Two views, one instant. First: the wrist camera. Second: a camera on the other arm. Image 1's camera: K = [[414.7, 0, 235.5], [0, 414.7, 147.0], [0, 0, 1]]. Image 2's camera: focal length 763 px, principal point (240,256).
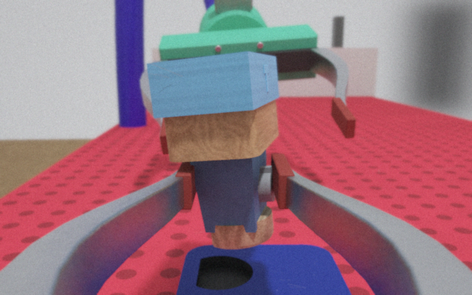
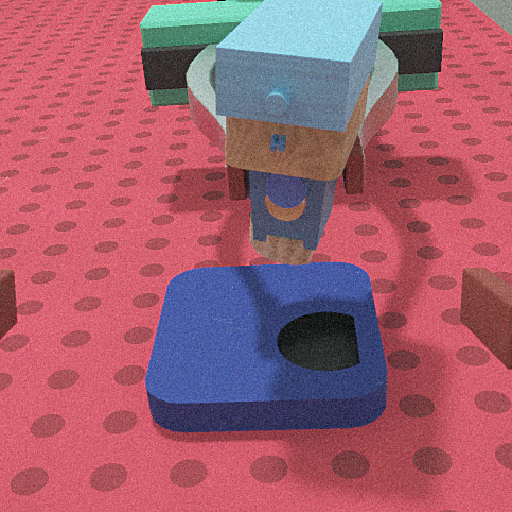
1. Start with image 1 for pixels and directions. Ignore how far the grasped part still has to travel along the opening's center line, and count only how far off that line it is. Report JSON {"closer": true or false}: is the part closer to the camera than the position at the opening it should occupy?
{"closer": true}

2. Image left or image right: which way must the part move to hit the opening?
Image left

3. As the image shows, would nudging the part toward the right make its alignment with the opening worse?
Yes

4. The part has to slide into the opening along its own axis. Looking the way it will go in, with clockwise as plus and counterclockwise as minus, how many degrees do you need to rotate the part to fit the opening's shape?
-14°

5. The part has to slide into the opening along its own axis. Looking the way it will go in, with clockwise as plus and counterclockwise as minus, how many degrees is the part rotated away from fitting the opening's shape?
+14°

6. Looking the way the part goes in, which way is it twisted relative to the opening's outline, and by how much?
Clockwise, 14°

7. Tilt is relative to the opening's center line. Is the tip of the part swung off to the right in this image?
Yes.

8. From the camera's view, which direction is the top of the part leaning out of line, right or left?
Left

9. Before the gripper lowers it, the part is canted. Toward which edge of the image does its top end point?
Left

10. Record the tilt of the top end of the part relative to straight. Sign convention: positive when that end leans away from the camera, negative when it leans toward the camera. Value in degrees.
3°

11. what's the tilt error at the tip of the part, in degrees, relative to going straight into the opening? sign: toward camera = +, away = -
+3°
